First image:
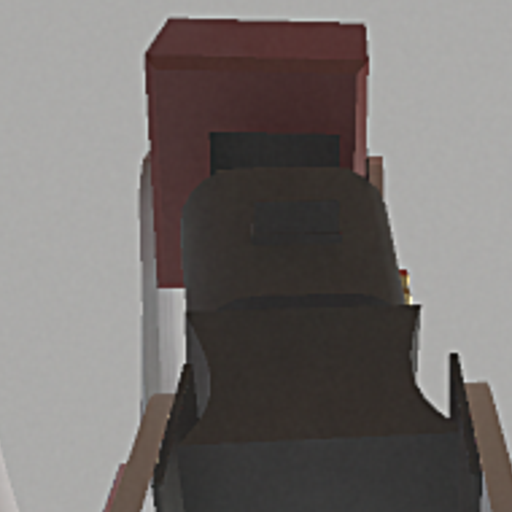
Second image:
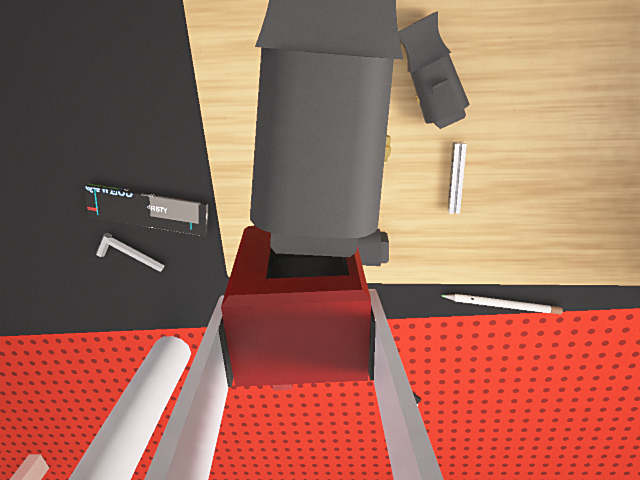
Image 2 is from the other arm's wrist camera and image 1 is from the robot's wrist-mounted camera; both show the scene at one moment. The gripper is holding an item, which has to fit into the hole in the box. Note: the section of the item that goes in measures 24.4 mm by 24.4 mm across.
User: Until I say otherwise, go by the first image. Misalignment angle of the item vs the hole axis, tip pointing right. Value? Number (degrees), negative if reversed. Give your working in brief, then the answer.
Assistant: Tip at (282, 223)
50 mm back along its center line: (302, 357)
If it were straight, that would be at (266, 354)
The difference has a component of 36.1 px right
At about 6.7 px/mm, that's 36.1 / 6.7 = 5.4 mm
Its tail end leans asin(5.4 / 50) = 6° that way, so its tip points left
Answer: -6
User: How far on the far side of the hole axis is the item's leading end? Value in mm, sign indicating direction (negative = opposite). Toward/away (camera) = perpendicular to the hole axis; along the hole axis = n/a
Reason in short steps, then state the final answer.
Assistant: The first image: tip at (282, 223), hole at (275, 193)
The second image: tip at (312, 237), hole at (307, 255)
Let g be the gap along the axis, d the offset away from the first image's camera, and s the offset to the right in the first image
s ≈ 2.2 mm
In the first image it looks 5.4 mm out along the axis: 0.37 g + 0.93 d - 0.01 s = 5.4
In the second image it looks 5.7 mm out along the axis: 0.86 g - 0.5 d - 0.07 s = 5.7
Solving: g = 8.3 mm, d = 2.5 mm
Answer: 2.5
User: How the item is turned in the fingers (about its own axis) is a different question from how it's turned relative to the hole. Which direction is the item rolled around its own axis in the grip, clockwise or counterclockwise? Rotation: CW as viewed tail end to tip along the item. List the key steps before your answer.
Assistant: Across its tip, its midline runs from (226, 224) to (338, 222)
Square in the fingers, that would run from (226, 227) to (338, 218)
So it's rolled about 4° clockwise
Answer: Clockwise
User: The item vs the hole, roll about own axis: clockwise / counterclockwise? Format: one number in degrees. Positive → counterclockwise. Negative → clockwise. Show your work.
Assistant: Across its tip, its midline runs from (226, 224) to (338, 222)
Matched to the hole, that would run from (226, 224) to (338, 222)
So it's rolled about 0°
Answer: 0
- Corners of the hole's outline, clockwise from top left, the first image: (209, 131), (340, 134), (337, 252), (213, 250)
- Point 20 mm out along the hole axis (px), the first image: (269, 234)
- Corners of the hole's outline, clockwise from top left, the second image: (271, 239), (342, 236), (349, 275), (265, 278)
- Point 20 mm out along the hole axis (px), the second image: (304, 199)
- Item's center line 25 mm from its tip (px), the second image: (318, 160)
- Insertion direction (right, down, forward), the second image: [0.03, 0.88, 0.47]
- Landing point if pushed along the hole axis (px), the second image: (313, 259)
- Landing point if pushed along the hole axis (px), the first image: (284, 207)
